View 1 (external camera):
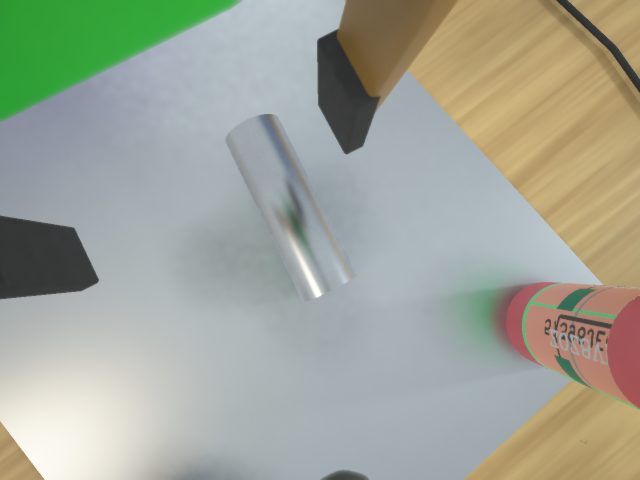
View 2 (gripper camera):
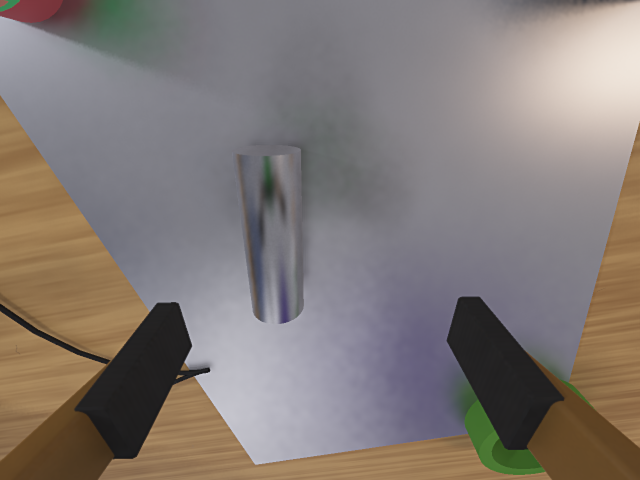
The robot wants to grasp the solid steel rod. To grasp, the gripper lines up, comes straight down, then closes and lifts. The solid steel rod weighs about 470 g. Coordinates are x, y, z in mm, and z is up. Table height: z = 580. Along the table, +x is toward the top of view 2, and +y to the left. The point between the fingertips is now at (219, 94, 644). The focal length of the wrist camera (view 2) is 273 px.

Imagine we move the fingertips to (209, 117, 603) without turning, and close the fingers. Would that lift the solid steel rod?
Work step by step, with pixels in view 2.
Open fingertips: (178, 281) and (368, 277)
Their height above the table: 23 mm
Way in: clear.
The fingers overlap it by 7 mm from their tips.
They meet a corner or a slope.
That's too steep for friction to hold.
Answer: No
